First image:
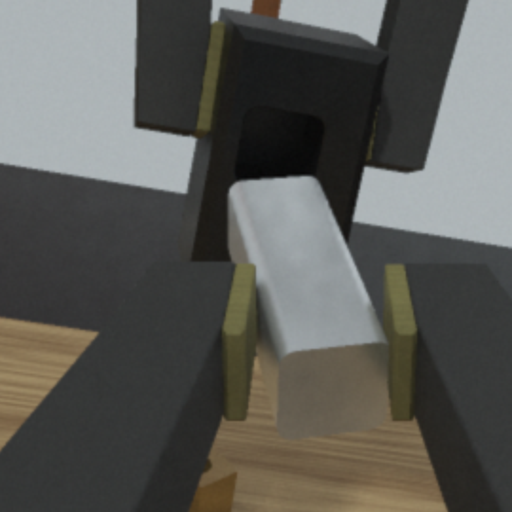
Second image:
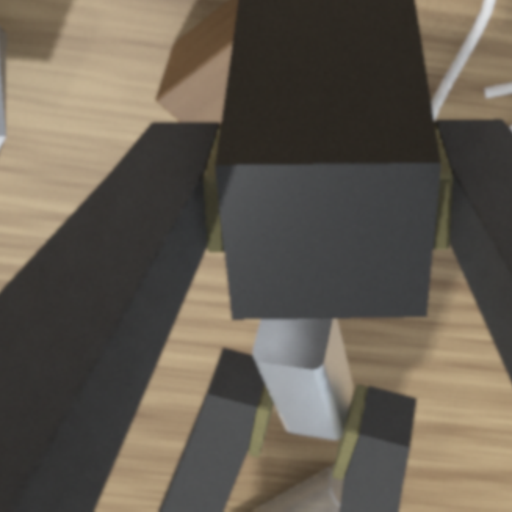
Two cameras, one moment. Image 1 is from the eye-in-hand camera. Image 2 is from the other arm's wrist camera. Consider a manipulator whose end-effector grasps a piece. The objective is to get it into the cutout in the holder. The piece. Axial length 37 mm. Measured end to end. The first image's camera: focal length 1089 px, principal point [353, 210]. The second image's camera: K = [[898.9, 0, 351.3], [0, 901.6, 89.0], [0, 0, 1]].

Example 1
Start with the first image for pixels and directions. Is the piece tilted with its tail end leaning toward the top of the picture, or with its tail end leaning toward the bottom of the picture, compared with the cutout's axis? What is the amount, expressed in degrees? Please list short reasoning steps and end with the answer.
Leading end at [274, 218]
30 mm back along its center line: [320, 352]
If it were straight, that would be at [308, 292]
The difference has a component of 64.8 px toward the bottom of the picture
At about 8.15 px/mm, that's 64.8 / 8.15 = 8.0 mm
Its tail end leans asin(8.0 / 30) = 15° that way, so its leading end points toward the top of the picture
Answer: Down, 15 degrees
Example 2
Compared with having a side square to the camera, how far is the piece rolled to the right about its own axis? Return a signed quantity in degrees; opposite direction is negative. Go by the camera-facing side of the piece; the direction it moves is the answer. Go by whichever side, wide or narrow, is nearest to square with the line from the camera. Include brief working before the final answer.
Across its leading end, its midline runs from [228, 222] to [319, 214]
Square to the camera, that would run from [230, 233] to [317, 203]
So it's rolled about 17° to the right
Answer: 17
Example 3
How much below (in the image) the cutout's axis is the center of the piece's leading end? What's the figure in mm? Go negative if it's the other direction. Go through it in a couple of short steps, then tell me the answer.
Leading end at [274, 218], cutout at [280, 151]
Gap along the axis ≈ 29.1 mm
Pushed straight in, it lands at [251, 168]
Its miss has a component of 15.9 px toward the bottom of the picture
Scale that way ≈ 5.94 px/mm
Offset = 15.9 / 5.94 = 2.7 mm
Answer: 2.7
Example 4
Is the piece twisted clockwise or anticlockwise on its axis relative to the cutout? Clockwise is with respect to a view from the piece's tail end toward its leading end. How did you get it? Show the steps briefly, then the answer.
Across its leading end, its midline runs from [228, 222] to [319, 214]
Matched to the cutout, that would run from [229, 213] to [317, 223]
So it's rolled about 12° anticlockwise
Answer: Anticlockwise
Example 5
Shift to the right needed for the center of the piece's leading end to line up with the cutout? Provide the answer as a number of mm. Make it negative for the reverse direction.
4.8
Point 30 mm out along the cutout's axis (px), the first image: [309, 199]
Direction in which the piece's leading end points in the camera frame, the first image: [-0.24, -0.51, 0.82]
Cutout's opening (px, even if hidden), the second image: [315, 226]
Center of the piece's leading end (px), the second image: [294, 330]
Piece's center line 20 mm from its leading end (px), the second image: [308, 373]
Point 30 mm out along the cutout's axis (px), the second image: [317, 350]
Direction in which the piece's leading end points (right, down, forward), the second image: [-0.09, -0.62, -0.78]
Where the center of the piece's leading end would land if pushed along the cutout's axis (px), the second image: [288, 209]
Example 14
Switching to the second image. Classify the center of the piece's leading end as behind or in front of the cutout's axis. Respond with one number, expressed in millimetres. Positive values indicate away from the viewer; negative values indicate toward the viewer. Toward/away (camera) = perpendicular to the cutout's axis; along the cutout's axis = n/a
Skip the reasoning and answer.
3.8
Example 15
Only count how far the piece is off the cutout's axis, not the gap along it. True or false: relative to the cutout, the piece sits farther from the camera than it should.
True
